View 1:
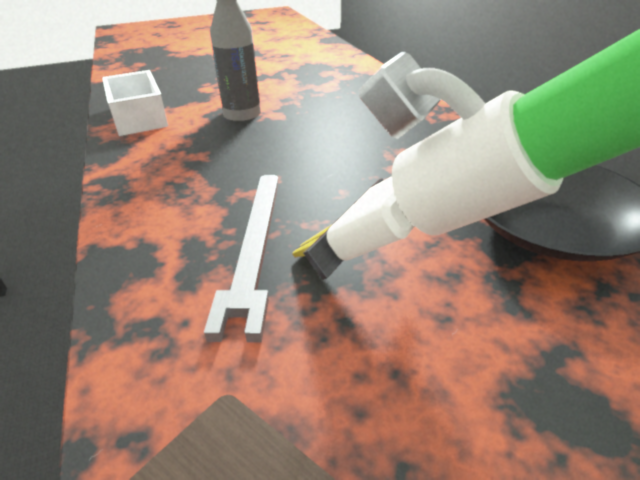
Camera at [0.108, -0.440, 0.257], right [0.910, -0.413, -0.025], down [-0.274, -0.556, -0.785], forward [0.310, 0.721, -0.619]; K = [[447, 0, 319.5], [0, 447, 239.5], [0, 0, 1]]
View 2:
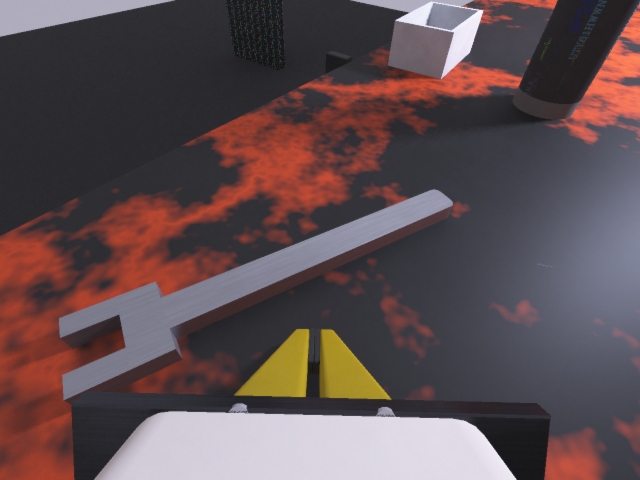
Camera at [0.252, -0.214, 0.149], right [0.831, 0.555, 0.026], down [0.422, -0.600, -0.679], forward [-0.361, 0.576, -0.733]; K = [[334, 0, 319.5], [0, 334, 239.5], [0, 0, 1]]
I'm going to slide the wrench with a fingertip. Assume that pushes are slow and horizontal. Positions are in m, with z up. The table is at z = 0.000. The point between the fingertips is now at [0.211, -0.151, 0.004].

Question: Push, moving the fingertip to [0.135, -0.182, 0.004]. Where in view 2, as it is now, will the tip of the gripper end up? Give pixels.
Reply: [153, 300]

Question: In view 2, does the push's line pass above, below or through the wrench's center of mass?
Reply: Below it

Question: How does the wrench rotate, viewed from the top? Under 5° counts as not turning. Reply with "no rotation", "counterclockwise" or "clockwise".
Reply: clockwise
